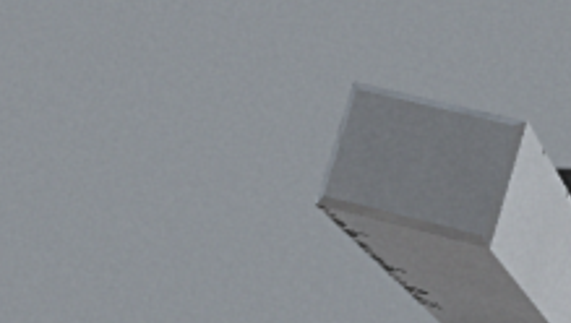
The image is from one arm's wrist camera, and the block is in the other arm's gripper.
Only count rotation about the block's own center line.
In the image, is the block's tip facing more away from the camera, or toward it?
Toward
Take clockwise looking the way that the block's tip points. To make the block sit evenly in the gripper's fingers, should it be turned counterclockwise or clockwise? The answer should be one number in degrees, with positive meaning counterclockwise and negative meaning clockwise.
-13.9
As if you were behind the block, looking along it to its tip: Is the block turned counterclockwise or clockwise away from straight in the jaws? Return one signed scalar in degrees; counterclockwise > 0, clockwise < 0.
+13.9
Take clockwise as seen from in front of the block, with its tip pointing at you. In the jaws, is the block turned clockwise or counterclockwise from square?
Clockwise
